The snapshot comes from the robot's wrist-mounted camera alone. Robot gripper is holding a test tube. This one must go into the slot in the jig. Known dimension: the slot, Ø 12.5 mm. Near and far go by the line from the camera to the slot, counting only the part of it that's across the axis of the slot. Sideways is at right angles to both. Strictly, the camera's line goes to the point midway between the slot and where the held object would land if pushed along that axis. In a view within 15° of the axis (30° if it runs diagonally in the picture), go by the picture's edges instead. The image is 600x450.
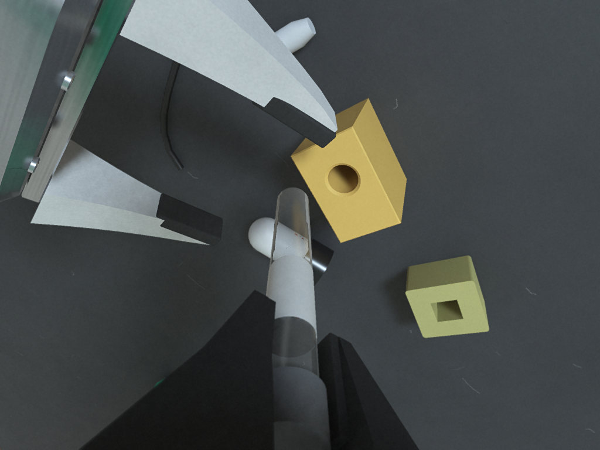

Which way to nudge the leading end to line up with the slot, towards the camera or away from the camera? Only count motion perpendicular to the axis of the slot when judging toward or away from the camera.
Towards
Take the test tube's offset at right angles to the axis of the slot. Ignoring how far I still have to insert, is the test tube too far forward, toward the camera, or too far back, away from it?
It's too far back.
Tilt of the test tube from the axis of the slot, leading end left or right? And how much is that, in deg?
Left, 13 deg
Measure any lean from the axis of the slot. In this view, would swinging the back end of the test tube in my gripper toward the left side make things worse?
No
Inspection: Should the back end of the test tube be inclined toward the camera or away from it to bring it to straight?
The back end should be inclined 10° away from the camera.
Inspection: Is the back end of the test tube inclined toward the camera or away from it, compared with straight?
The back end is inclined 10° toward the camera.
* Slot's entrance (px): (342, 180)
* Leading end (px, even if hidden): (292, 200)
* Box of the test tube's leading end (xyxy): [278, 187, 306, 213]
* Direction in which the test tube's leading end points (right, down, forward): [0.00, -0.47, 0.88]
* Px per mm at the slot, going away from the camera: 2.3
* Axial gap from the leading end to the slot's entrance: 19.3 mm
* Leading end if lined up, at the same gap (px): (332, 202)
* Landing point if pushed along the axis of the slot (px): (306, 179)
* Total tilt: 17 deg
